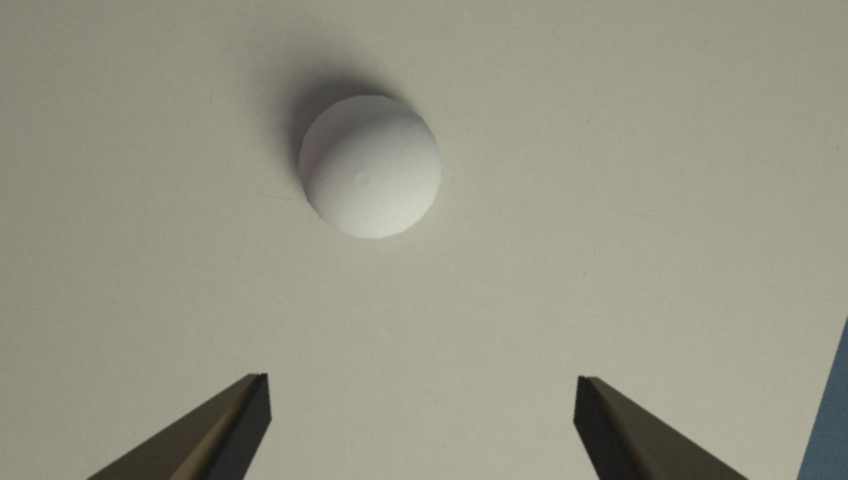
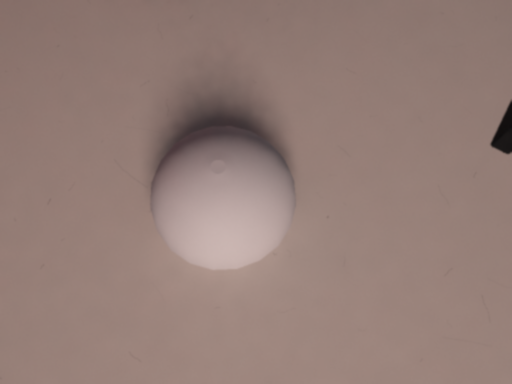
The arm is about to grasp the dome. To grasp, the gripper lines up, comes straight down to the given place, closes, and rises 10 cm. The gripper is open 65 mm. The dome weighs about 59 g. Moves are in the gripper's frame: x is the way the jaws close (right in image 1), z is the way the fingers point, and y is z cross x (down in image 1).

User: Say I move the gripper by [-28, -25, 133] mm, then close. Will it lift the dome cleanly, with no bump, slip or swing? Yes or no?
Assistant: No

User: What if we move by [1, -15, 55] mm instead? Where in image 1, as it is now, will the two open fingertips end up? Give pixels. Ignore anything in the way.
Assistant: [325, 252] and [532, 254]

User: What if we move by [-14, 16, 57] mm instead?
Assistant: [284, 339] and [478, 341]
